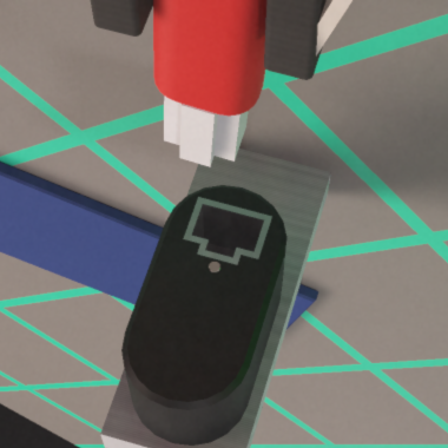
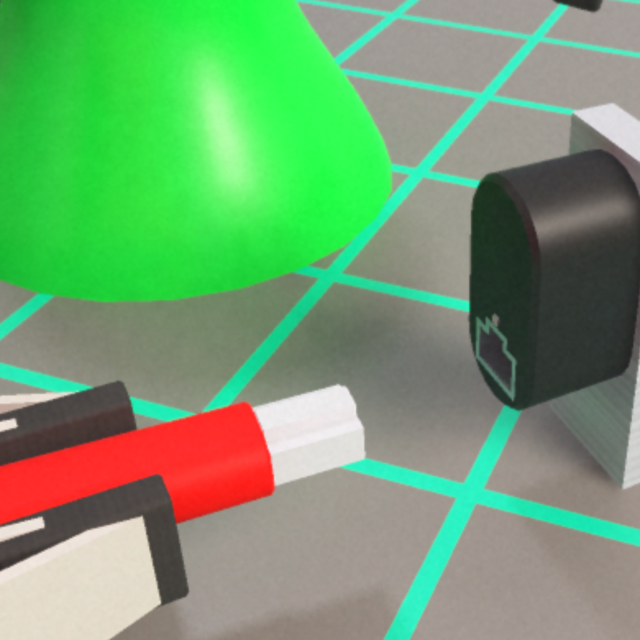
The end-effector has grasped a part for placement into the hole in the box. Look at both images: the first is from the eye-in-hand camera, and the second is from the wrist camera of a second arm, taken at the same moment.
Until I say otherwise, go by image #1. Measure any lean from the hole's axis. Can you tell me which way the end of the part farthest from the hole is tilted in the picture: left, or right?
Right

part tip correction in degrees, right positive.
3

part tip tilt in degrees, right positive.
-3

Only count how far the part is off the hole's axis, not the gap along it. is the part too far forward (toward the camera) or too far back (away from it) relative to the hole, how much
too far back, 1.2 mm

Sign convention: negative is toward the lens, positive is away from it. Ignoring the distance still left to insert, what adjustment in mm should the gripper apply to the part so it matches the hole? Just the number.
-1.2

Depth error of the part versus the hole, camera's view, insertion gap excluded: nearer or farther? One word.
farther

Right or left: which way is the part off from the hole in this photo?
It's off to the left.

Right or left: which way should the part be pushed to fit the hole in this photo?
It should be pushed to the right.
